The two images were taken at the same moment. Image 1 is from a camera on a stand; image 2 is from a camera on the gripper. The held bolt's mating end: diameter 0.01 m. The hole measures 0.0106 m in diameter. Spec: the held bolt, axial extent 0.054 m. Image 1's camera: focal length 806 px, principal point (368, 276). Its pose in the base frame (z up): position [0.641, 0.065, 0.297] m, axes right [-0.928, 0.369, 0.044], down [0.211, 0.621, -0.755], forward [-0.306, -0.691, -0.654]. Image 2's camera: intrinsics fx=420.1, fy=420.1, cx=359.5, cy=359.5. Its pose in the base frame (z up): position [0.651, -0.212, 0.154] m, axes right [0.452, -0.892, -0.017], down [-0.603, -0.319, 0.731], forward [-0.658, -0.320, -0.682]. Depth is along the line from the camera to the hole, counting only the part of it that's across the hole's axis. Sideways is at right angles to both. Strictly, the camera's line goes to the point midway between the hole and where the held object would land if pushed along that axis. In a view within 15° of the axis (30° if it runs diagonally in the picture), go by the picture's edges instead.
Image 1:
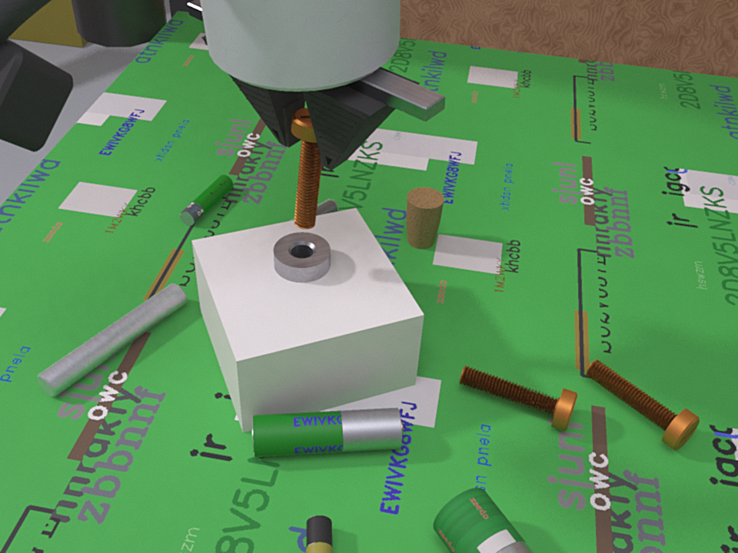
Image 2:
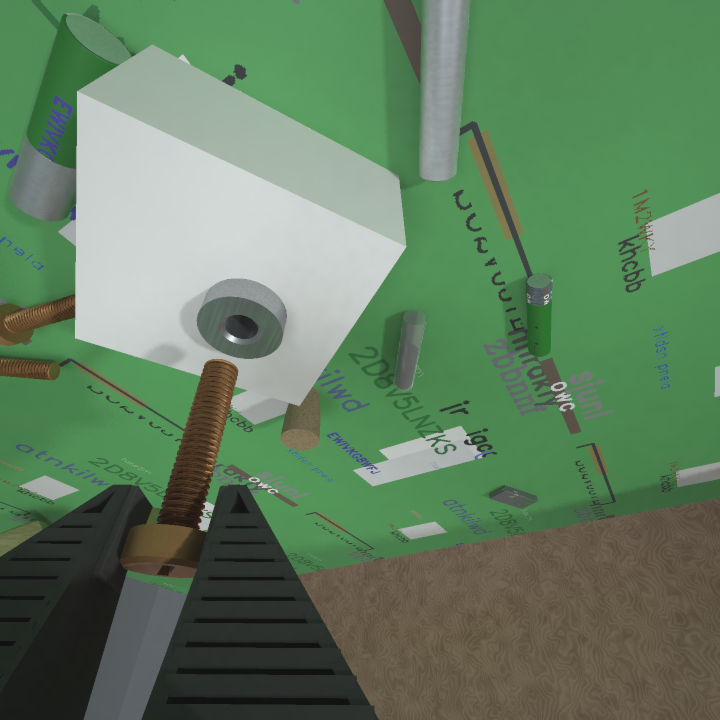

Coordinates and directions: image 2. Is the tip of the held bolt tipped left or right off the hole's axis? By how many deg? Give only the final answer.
2 deg left
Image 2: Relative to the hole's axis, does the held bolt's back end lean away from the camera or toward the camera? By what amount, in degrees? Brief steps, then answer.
If it were straight, the held bolt would be seen about 51° from end-on
It's seen about 57° from end-on
Its back end leans 57 - 51 = 6° away from the camera, so its tip points toward the camera
=> 6 deg away
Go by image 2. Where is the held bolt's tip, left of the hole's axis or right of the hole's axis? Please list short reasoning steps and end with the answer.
Tip at (221, 367), hole at (240, 330)
Gap along the axis ≈ 16.3 mm
Pushed straight in, it lands at (234, 329)
Its miss has a component of 6.1 px left
Scale that way ≈ 3.27 px/mm
Offset = 6.1 / 3.27 = 1.9 mm
=> left
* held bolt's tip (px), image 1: (304, 223)
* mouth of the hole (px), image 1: (302, 249)
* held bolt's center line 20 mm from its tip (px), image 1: (308, 186)
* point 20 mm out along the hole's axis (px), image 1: (301, 215)
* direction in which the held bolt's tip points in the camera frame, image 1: [-0.13, 0.80, 0.59]
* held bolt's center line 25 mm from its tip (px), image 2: (199, 447)
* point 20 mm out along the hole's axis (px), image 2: (225, 377)
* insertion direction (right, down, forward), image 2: [0.02, -0.73, 0.68]
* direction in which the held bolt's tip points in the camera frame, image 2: [0.03, -0.80, 0.60]
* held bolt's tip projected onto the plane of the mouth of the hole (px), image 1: (305, 251)
